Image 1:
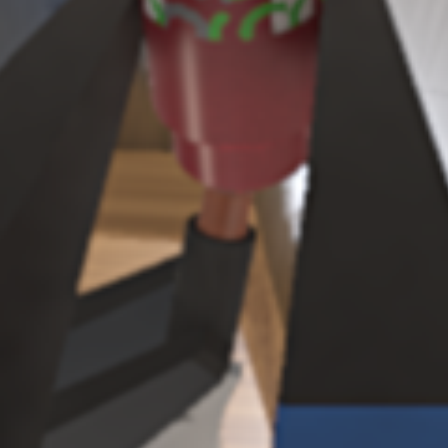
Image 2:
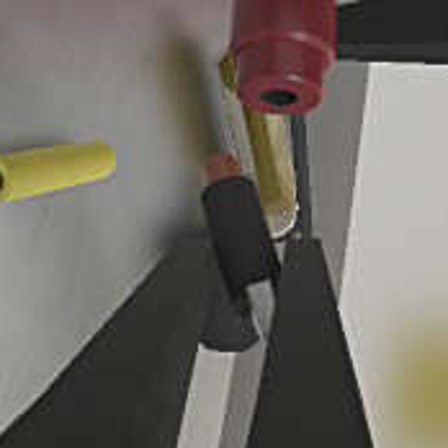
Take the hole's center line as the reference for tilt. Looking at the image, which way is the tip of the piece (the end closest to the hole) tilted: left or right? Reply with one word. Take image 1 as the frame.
right
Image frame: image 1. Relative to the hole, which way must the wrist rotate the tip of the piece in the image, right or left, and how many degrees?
Left, 14 degrees
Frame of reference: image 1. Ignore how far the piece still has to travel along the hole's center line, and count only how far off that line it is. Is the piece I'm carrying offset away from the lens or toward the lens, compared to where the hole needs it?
It's offset away from the lens.
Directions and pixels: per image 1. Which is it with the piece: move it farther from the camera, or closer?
Move it closer to the camera, 7.8 mm.
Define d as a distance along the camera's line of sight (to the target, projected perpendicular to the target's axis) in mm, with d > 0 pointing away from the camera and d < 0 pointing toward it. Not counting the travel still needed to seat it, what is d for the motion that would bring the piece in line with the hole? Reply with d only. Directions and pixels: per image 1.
-7.8
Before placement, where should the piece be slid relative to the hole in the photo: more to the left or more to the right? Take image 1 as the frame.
It should be slid more to the right.
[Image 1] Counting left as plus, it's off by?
1.6 mm
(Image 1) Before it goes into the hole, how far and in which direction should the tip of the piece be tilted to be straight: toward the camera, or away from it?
18° toward the camera
